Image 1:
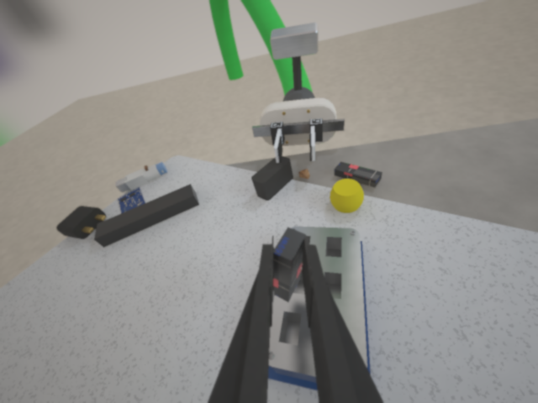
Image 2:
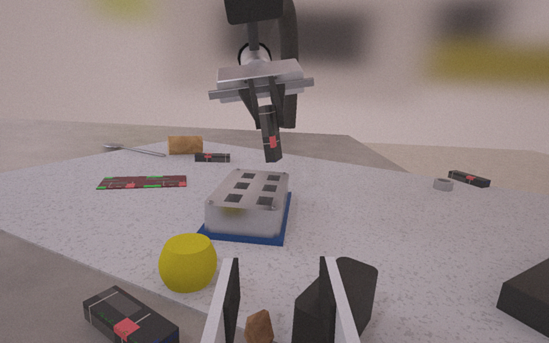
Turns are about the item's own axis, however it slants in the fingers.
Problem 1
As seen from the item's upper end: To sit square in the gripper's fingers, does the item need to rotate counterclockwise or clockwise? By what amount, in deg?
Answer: Counterclockwise, 27.2 degrees
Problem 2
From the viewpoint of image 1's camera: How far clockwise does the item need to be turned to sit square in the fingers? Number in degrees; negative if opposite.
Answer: -27.2
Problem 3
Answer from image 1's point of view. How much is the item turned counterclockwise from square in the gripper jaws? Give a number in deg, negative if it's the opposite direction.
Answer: -27.2
